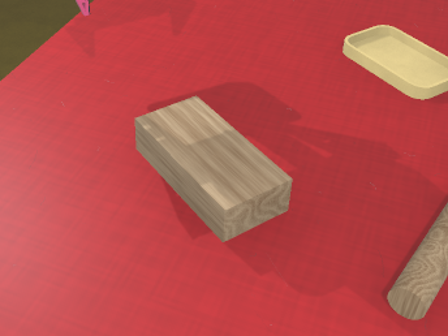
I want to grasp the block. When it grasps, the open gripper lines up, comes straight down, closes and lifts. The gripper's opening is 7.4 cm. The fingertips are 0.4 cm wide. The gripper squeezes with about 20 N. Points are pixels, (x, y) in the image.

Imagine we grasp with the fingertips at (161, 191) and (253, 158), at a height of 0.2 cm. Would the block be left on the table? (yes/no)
no
